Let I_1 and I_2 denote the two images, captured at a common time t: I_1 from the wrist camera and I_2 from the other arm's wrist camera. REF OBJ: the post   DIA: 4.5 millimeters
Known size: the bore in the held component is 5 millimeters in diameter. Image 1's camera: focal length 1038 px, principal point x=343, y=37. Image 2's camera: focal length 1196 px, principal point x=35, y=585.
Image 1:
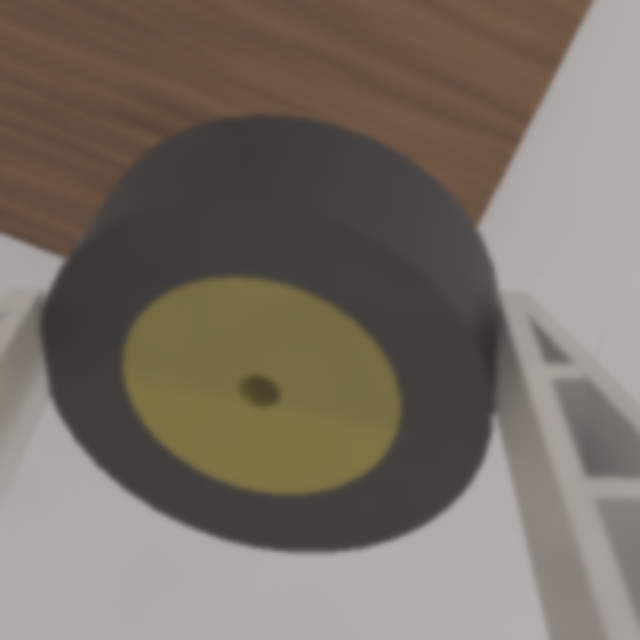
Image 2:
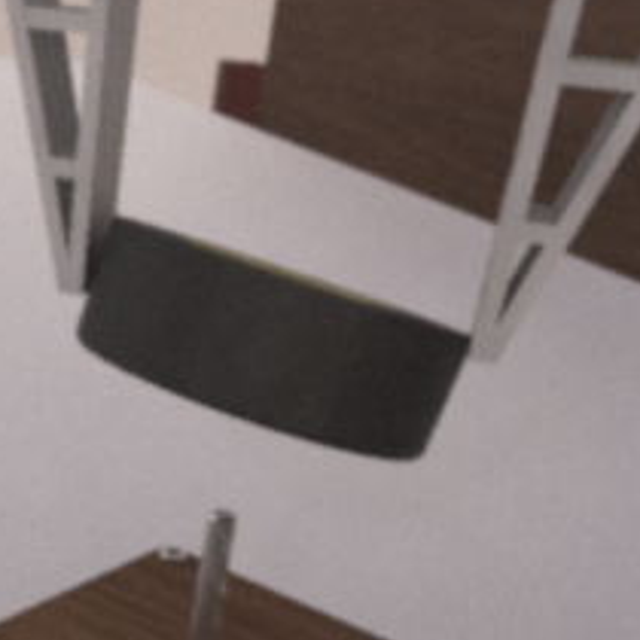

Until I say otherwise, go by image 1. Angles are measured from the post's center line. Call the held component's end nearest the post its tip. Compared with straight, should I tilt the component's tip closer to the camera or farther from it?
Farther from the camera.

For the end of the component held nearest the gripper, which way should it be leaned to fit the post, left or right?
right

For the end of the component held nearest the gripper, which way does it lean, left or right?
left

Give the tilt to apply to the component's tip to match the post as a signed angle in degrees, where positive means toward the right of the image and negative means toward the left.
-9°

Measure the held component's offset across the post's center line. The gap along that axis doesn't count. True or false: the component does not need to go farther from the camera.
True
